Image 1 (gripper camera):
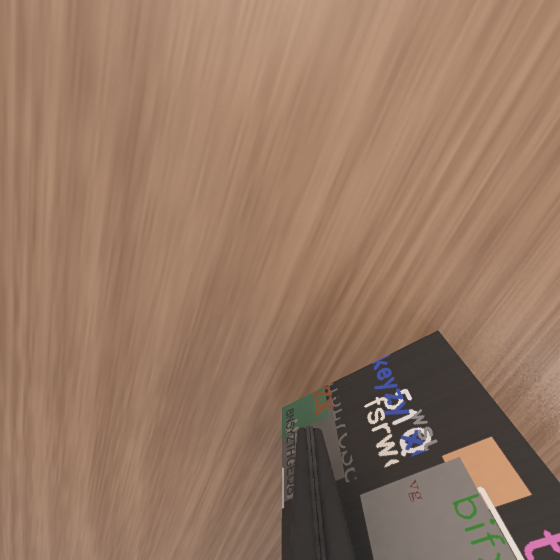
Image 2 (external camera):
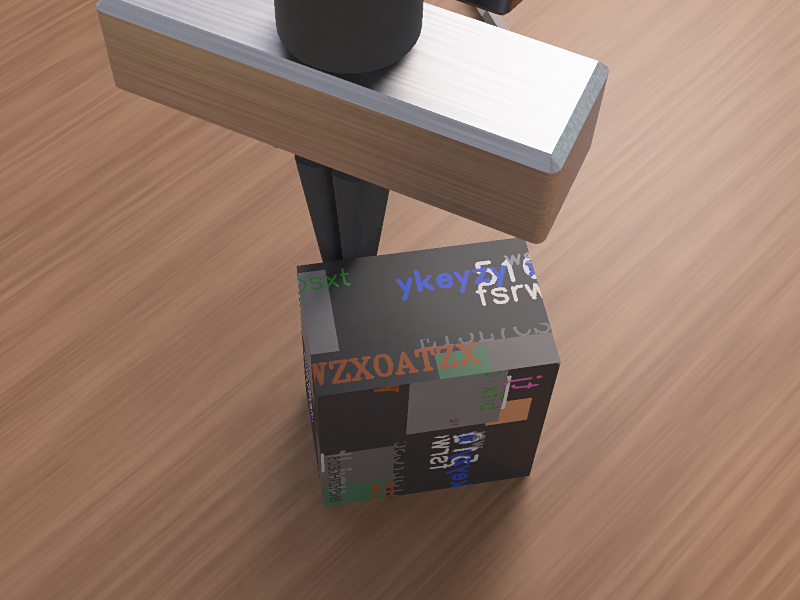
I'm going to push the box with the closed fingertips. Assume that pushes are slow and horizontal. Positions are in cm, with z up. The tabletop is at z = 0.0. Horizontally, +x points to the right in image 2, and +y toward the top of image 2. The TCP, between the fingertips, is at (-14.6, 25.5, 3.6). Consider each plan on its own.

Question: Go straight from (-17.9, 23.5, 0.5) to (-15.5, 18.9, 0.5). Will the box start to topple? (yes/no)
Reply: no

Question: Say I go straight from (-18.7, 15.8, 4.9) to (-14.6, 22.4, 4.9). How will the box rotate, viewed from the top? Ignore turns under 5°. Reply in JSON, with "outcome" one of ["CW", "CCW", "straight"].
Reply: {"outcome": "CW"}

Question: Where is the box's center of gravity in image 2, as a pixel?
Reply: (420, 377)
